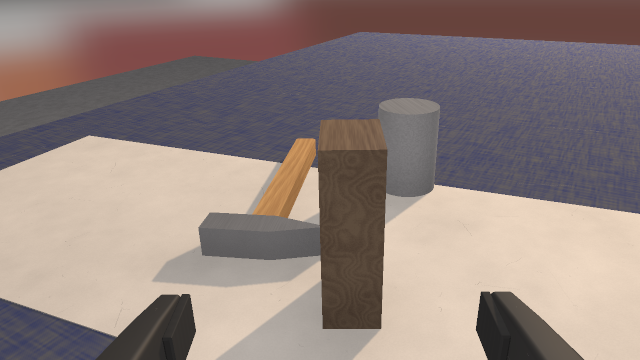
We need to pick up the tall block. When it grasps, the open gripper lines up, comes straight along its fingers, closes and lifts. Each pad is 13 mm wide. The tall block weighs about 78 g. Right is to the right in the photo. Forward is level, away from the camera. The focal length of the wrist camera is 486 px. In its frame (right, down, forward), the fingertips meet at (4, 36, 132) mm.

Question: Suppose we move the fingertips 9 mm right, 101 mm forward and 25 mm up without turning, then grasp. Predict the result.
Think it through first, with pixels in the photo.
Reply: Open fingertips: (261, 115) and (436, 112)
Their height above the table: 110 mm
Way in: clear.
Between the pads: nothing. They close 6 mm to the side of it.
Answer: The fingers miss it, and close on air.

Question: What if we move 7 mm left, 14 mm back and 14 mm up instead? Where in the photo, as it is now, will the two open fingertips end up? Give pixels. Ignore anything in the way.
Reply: (141, 303) and (469, 300)

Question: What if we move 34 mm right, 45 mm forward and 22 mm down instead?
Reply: (319, 279) and (526, 277)
